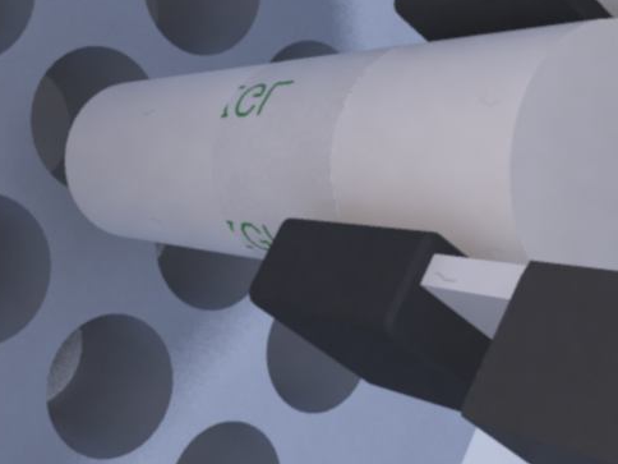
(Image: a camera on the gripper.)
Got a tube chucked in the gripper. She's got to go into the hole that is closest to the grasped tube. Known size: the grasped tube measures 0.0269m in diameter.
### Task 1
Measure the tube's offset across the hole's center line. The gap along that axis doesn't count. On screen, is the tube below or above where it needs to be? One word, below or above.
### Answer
below
